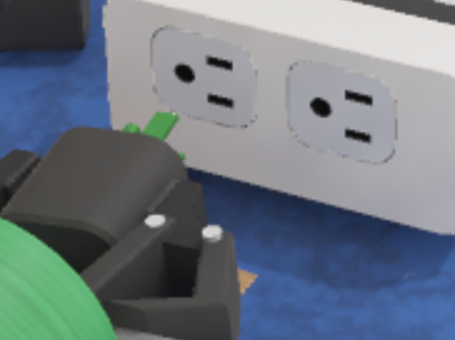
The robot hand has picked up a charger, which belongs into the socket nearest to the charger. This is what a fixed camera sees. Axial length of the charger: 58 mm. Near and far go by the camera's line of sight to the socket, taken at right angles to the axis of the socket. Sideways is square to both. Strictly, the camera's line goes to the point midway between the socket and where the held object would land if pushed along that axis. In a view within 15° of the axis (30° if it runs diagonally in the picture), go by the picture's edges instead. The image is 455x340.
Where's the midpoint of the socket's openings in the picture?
[203, 78]

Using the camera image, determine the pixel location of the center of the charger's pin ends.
[153, 131]

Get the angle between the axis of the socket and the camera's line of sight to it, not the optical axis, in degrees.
44

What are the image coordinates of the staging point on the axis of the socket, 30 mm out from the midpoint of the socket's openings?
[152, 138]

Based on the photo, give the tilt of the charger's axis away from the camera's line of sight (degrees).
43

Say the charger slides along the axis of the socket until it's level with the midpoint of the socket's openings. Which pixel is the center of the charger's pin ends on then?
[202, 75]

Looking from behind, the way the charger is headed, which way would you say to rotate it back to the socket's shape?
Clockwise.

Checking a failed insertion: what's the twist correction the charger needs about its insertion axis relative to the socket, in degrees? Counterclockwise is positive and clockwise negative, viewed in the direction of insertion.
-6°

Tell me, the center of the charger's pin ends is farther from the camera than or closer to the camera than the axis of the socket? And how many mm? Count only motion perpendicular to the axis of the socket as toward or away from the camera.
1 mm closer

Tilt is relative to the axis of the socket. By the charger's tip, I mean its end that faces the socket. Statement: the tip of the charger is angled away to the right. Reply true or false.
false
